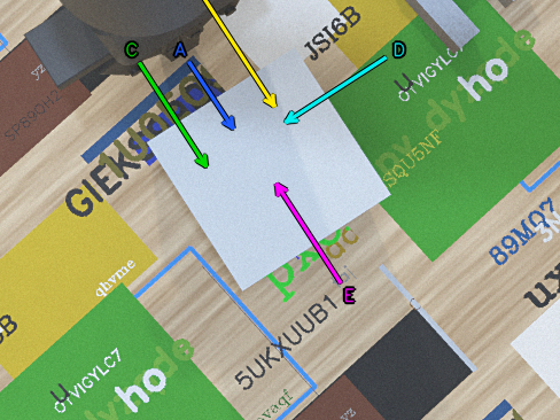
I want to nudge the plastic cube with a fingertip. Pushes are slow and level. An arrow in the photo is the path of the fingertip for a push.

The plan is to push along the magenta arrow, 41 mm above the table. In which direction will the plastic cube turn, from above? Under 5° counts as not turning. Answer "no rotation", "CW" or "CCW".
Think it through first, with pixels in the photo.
The push goes from (340, 282) to (277, 184).
In the photo, it goes mostly up.
The center of mass is at (266, 174).
The push's line passes through the center of mass.
Pushing up, through the center of mass, slides it with almost no turn.
Answer: no rotation
